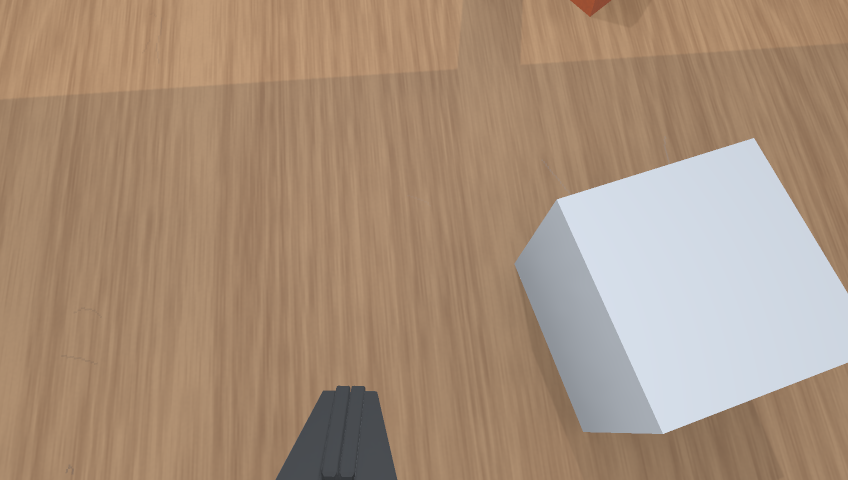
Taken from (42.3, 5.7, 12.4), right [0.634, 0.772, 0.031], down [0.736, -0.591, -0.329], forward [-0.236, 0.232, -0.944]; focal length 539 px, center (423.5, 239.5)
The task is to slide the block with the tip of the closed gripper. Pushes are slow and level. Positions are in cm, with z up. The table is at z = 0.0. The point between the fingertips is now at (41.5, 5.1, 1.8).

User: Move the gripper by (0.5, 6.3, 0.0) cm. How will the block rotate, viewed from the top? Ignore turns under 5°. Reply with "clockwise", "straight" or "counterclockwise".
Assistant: clockwise

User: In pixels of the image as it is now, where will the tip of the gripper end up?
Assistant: (605, 233)
